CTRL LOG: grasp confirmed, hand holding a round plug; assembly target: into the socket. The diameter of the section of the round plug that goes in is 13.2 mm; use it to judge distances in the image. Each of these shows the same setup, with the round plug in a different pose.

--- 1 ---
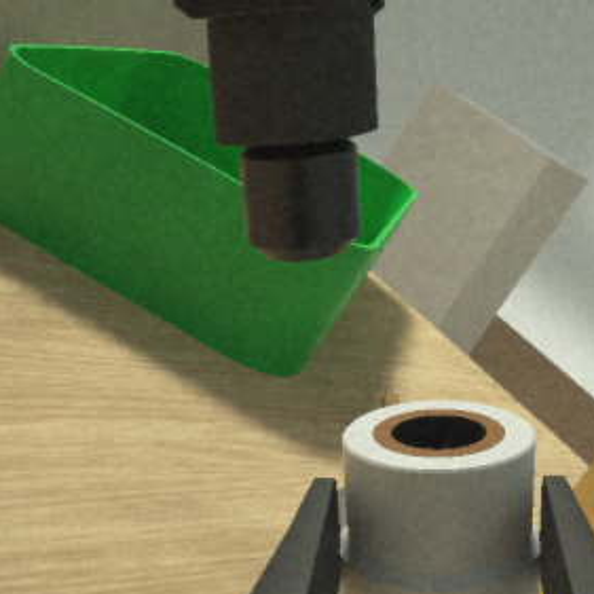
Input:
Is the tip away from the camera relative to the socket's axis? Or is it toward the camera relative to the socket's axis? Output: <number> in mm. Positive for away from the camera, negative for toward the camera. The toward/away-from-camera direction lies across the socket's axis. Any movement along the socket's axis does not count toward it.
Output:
-14
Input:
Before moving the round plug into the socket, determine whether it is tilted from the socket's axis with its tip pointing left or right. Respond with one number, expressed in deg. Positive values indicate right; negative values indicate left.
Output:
2
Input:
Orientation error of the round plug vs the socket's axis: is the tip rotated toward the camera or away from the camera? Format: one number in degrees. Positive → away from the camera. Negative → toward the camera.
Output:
5
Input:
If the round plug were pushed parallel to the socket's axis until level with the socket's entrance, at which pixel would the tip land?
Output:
(318, 476)

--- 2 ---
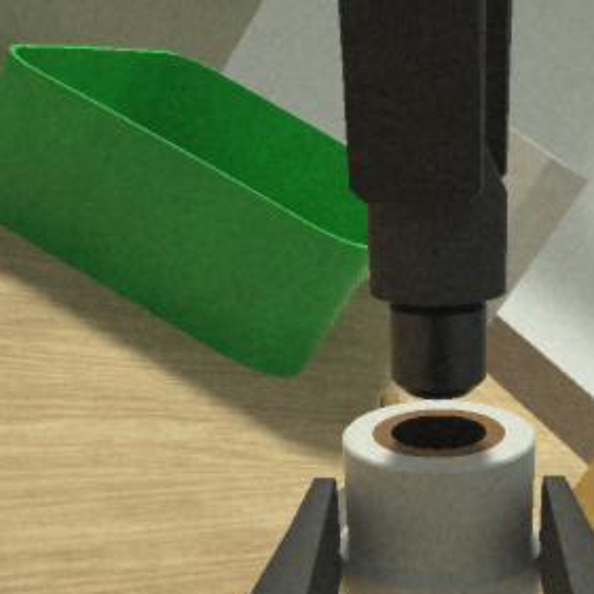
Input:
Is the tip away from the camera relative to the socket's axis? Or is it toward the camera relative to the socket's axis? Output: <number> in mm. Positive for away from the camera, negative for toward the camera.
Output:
0
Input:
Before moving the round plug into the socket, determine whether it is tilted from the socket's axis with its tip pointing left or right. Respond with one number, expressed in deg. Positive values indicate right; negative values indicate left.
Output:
0
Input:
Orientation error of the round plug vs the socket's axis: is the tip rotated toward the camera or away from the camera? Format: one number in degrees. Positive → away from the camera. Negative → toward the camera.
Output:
0
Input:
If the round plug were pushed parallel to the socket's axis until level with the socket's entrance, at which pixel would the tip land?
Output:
(438, 431)

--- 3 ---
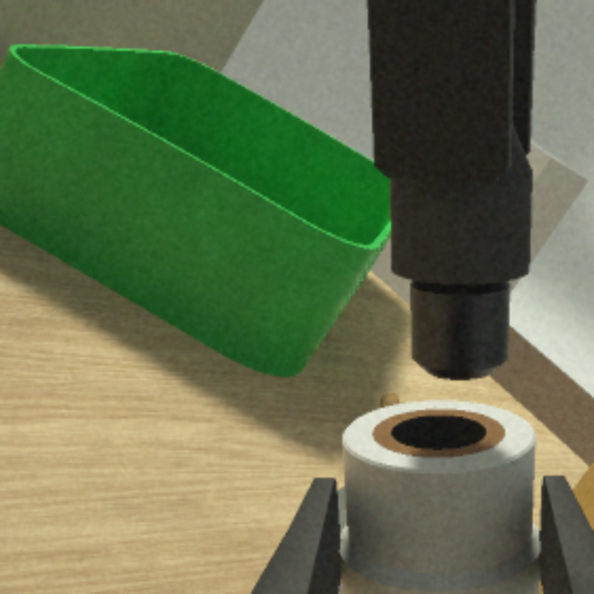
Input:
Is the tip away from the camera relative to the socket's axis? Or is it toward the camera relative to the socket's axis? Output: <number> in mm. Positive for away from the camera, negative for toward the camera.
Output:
-1
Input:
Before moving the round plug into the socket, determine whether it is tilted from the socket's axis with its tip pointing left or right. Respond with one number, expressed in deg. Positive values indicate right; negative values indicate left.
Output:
0
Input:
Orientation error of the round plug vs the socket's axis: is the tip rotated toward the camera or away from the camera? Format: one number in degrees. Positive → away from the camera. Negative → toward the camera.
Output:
1
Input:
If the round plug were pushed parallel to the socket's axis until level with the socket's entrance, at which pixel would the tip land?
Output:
(459, 433)
